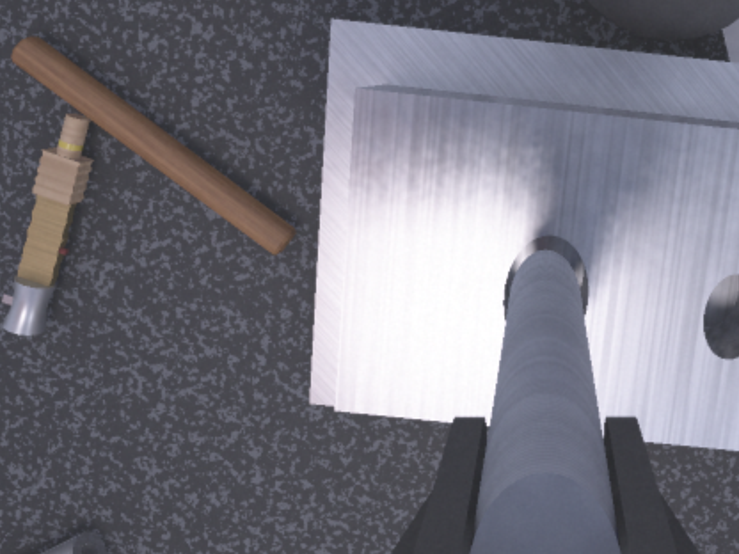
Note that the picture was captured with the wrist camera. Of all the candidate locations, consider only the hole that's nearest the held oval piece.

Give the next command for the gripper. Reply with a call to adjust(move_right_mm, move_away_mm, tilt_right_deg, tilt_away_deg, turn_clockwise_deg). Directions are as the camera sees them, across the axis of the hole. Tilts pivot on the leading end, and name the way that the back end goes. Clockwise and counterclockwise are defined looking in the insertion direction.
adjust(0.1, -0.5, 0, 0, 6)
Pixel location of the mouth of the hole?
[545, 298]
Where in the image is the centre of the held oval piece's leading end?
[545, 307]
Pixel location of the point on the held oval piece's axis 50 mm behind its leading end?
[545, 440]
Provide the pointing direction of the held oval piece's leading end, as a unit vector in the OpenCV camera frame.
[0.00, -0.18, 0.98]
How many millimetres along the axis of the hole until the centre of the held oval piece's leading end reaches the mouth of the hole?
3.8 mm
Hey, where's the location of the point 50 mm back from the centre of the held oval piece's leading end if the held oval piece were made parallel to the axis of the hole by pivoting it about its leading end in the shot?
[545, 440]
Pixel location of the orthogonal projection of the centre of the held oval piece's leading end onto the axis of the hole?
[545, 304]
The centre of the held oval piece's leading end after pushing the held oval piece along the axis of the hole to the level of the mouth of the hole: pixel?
[545, 300]
